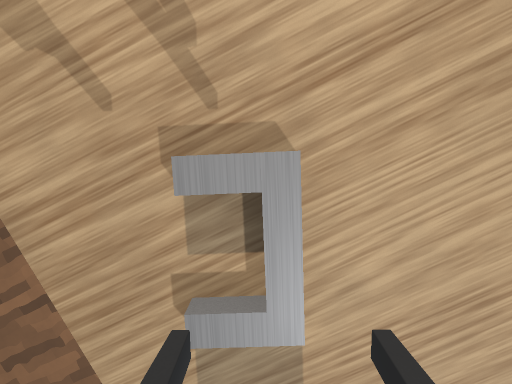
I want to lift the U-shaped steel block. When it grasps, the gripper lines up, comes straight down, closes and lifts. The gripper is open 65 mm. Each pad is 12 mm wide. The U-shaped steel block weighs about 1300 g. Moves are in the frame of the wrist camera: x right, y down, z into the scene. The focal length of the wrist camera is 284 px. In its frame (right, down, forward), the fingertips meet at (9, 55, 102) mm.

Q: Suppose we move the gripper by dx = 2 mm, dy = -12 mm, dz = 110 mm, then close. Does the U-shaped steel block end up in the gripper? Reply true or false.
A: true
